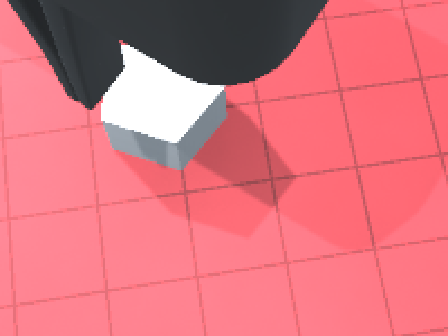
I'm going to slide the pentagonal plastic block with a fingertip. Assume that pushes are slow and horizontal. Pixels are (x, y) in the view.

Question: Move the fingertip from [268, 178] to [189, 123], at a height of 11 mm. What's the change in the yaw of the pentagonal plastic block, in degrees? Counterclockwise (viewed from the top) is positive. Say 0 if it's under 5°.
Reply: 0
